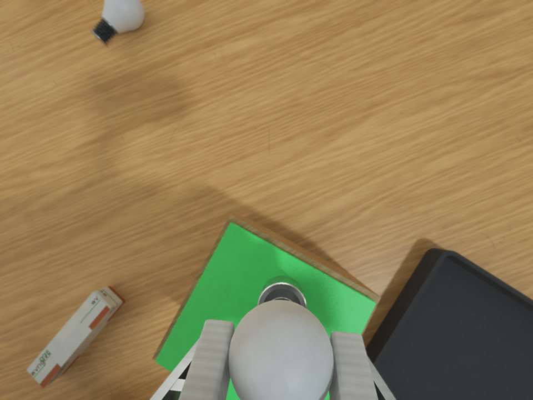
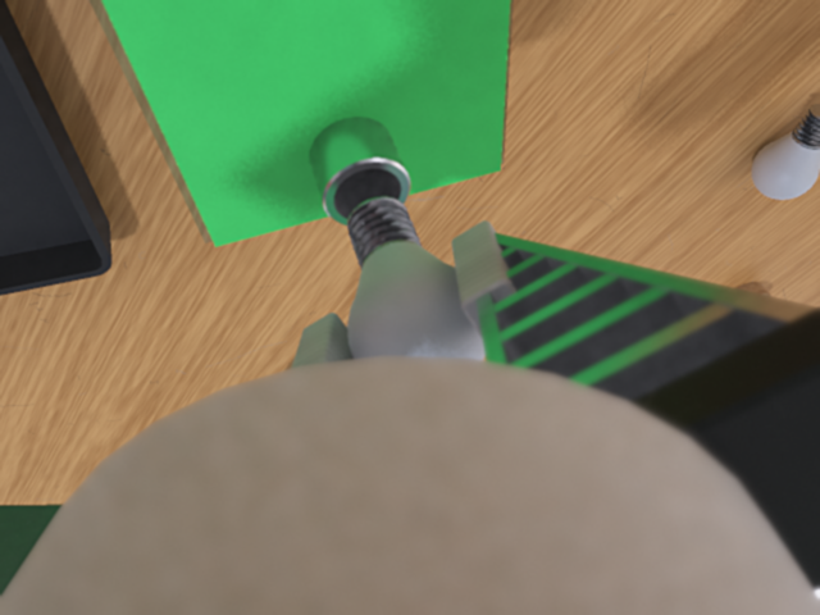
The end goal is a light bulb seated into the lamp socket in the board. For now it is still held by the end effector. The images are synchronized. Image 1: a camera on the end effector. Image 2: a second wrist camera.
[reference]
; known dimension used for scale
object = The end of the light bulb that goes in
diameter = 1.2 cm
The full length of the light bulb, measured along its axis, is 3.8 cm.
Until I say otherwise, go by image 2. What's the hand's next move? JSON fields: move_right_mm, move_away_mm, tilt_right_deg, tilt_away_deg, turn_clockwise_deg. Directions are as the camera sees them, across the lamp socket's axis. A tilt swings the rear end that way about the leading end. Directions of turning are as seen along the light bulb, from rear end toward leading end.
{"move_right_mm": 0.0, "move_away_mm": 0.1, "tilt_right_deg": 0, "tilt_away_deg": 0, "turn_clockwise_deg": 0}
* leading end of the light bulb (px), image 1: (281,315)
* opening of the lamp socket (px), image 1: (282,308)
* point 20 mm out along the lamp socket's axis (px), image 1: (281,332)
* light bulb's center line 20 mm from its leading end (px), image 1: (280,343)
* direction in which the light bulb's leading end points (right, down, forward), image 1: [0.08, 0.10, 0.99]
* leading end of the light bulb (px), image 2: (376,218)
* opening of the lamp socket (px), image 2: (367,195)
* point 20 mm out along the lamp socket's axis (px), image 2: (396,272)
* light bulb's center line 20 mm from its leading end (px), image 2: (407,300)
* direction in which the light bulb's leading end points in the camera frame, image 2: [-0.29, -0.77, 0.57]
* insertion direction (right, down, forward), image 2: [-0.29, -0.77, 0.57]
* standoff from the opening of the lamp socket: 6 mm
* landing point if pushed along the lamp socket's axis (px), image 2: (367,195)
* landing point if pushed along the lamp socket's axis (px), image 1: (281,308)
